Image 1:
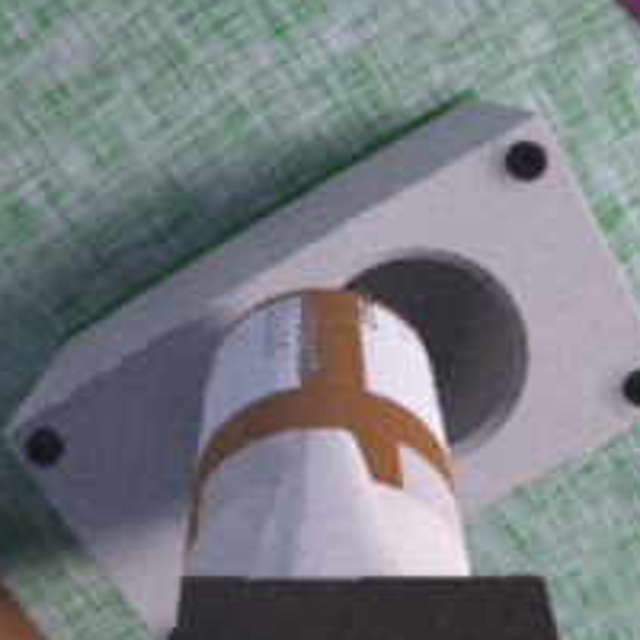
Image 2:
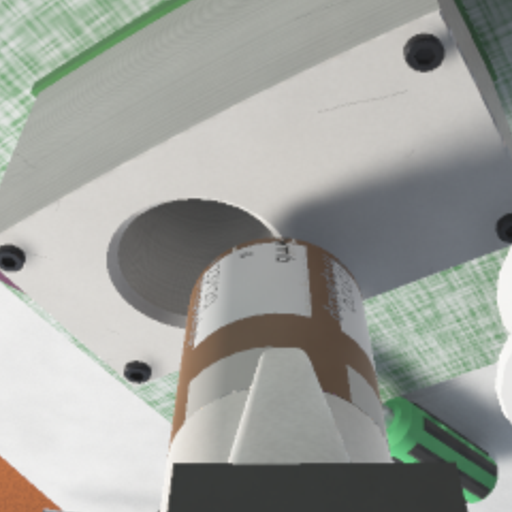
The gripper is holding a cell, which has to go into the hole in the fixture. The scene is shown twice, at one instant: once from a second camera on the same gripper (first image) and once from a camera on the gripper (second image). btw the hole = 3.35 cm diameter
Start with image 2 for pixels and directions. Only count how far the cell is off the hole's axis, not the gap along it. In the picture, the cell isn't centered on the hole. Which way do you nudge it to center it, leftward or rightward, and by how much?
Leftward, 15.5 mm
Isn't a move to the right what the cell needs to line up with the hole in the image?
No
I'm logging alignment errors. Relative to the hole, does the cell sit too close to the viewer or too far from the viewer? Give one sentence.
It sits too close to the viewer.
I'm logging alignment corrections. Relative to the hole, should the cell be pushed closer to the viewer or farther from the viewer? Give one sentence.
It should be pushed farther from the viewer.
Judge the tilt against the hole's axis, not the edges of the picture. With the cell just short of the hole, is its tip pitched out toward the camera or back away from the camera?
Back away from the camera
